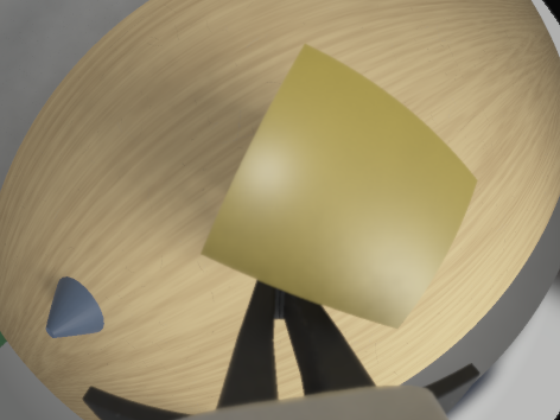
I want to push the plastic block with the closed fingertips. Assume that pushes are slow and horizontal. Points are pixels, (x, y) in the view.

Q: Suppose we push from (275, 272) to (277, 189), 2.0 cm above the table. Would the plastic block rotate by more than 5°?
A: Yes
